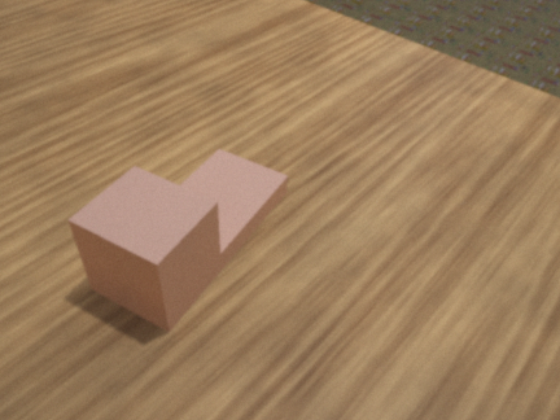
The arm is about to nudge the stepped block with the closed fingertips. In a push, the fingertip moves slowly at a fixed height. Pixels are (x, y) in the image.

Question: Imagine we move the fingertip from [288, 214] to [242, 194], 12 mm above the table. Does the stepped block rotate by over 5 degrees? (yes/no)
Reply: yes
